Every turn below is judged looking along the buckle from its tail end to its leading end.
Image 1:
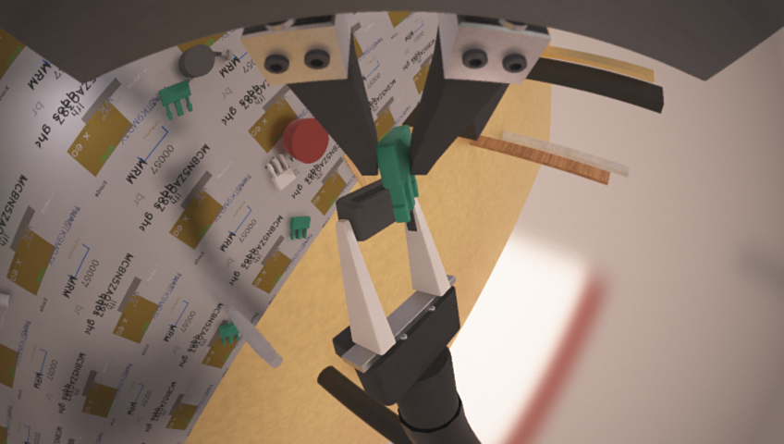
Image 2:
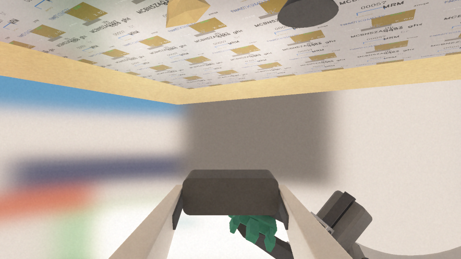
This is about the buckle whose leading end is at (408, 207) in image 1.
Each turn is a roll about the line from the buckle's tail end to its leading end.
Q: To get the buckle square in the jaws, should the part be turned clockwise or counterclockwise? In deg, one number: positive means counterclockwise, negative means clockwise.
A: 13
